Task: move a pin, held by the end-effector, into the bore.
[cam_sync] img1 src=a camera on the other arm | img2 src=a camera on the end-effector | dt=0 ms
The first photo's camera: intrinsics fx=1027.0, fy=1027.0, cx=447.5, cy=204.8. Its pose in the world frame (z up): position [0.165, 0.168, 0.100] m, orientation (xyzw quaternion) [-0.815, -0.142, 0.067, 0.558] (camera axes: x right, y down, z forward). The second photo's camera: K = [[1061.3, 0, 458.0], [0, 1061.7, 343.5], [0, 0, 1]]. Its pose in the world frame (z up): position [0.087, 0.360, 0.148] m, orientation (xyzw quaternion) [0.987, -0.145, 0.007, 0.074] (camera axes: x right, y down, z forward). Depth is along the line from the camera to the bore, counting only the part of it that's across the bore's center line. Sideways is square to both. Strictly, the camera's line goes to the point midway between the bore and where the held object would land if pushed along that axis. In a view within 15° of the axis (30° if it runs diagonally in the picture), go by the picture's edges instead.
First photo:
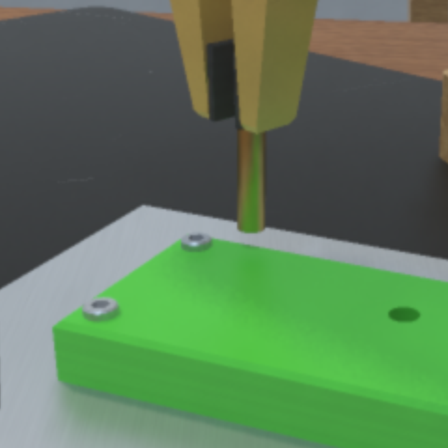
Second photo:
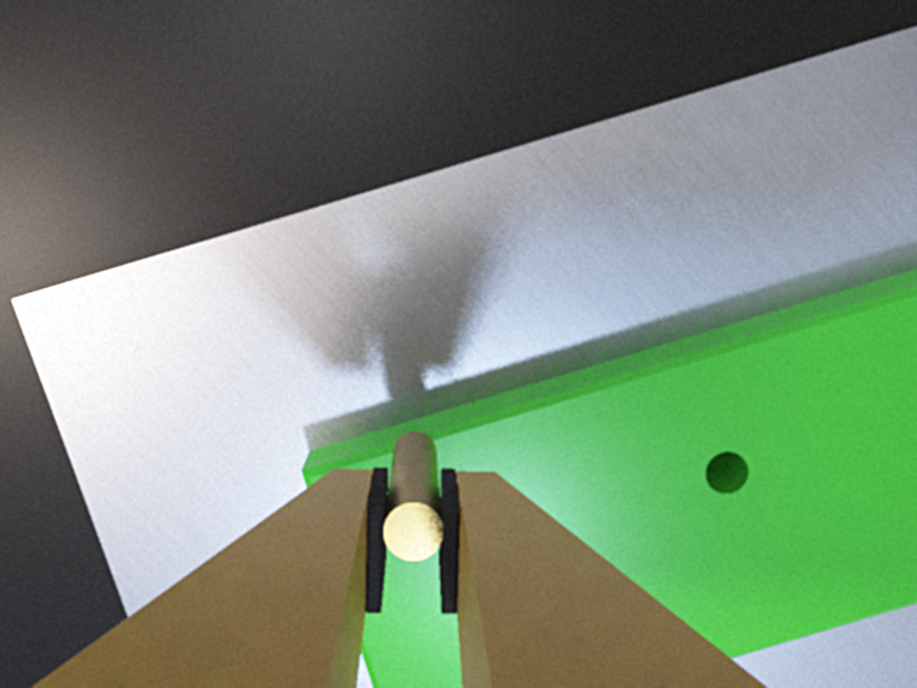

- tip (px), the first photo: (251, 228)
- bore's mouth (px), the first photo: (404, 314)
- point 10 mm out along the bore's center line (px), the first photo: (406, 261)
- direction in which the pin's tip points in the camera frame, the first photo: [-0.07, 0.94, 0.34]
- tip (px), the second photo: (414, 452)
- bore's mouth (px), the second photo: (727, 472)
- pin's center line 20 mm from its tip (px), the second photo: (414, 492)
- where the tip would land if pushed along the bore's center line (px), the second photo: (414, 445)
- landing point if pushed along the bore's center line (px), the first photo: (251, 245)
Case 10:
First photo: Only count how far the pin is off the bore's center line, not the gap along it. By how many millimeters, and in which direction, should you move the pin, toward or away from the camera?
29.0 mm toward the camera
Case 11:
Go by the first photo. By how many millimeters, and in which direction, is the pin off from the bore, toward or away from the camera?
29.0 mm away from the camera
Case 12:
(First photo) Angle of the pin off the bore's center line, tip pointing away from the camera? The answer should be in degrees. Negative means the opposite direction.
-1
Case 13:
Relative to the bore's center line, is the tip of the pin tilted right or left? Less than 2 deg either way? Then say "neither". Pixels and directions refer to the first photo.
neither
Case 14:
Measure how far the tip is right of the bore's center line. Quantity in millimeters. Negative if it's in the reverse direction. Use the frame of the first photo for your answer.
-27.6
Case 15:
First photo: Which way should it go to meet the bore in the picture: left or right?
Right
